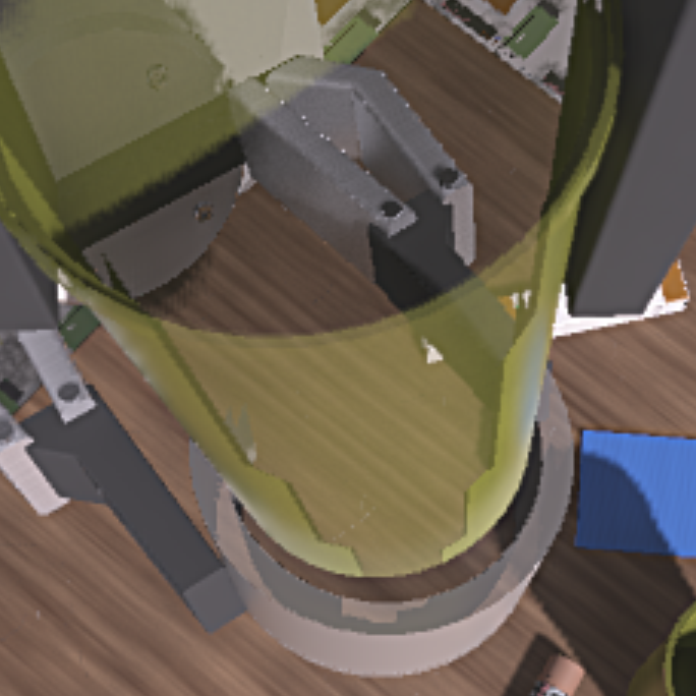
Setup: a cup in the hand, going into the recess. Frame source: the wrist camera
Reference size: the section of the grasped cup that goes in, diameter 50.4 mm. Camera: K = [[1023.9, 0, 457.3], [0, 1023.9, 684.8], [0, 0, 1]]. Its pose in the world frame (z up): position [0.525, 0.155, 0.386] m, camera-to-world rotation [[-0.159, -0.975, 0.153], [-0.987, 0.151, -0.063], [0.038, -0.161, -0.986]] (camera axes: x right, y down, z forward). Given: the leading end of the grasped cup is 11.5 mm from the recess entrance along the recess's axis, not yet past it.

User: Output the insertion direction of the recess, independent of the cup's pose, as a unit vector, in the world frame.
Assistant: [-0.02, 0.06, -1.00]
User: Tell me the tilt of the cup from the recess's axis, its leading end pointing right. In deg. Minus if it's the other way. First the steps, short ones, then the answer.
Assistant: Leading end at (378, 431)
50 mm back along its center line: (335, 249)
If it were straight, that would be at (387, 247)
The difference has a component of 51.2 px left
At about 8.57 px/mm, that's 51.2 / 8.57 = 6.0 mm
Its back end leans asin(6.0 / 50) = 7° that way, so its leading end points right
=> 7
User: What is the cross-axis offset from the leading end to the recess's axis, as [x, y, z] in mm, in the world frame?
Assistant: [1.9, -1.7, -0.1]
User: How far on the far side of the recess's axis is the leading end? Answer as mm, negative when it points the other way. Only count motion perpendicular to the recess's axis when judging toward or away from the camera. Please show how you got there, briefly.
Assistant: Leading end at (378, 431), recess at (384, 448)
Gap along the axis ≈ 11.5 mm
Pushed straight in, it lands at (376, 459)
Its miss has a component of 11.5 px toward the camera
Scale that way ≈ 5.31 px/mm
Offset = 11.5 / 5.31 = 2.2 mm
=> -2.2
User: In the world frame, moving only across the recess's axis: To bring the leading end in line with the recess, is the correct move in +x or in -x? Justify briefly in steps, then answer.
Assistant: Move right ≈ 1.3 mm, along [-0.20, -0.98, -0.06]
Move away from the camera ≈ 2.2 mm, along [0.98, -0.20, -0.03]
x: 1.3 × -0.2 + 2.2 × 0.98 = 1.9 mm
=> +x
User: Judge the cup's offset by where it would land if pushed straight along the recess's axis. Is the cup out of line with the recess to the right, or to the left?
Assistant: left
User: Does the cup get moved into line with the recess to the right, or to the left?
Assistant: right
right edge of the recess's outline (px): (542, 460)
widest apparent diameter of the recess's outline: 321 px
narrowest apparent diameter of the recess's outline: 297 px
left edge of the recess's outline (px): (223, 435)
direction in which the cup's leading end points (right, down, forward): [0.02, 0.18, 0.98]
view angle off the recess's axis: 24 degrees
